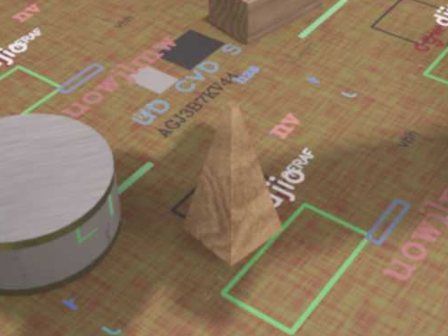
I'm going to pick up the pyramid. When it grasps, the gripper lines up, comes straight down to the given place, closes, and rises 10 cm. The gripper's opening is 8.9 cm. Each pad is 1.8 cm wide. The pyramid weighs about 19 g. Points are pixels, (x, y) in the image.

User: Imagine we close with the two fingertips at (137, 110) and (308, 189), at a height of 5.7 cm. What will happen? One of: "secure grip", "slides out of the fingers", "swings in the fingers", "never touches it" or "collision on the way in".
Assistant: secure grip
